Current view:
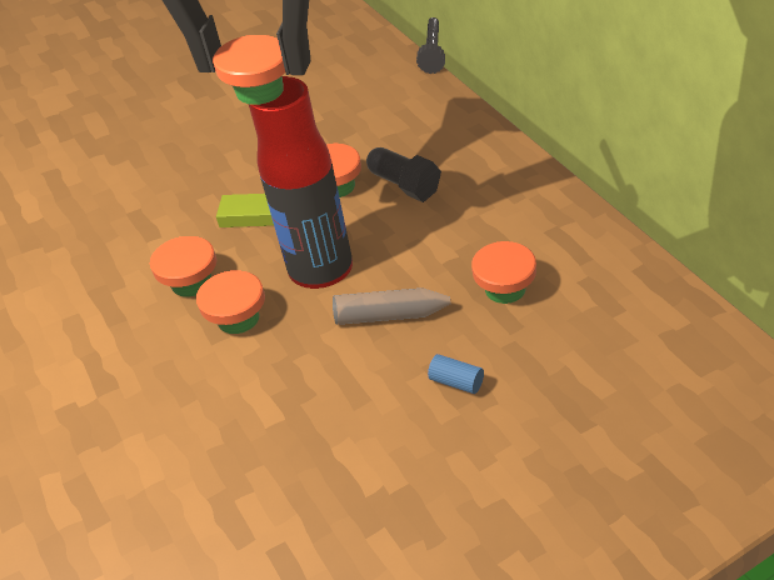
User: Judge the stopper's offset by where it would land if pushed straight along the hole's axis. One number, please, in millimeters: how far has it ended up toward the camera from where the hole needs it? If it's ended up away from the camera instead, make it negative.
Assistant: -4.9 mm
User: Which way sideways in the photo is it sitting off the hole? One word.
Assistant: left
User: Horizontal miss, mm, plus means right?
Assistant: -9.4 mm
